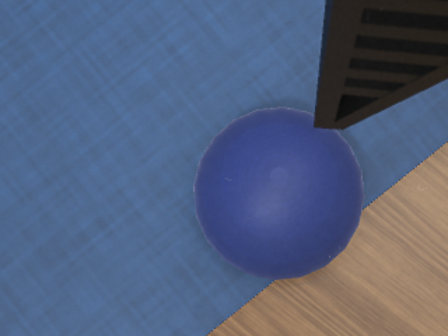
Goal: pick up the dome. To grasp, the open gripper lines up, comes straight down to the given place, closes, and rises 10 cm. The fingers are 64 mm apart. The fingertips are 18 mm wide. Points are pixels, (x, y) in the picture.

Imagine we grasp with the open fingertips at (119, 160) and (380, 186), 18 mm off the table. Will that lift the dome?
No
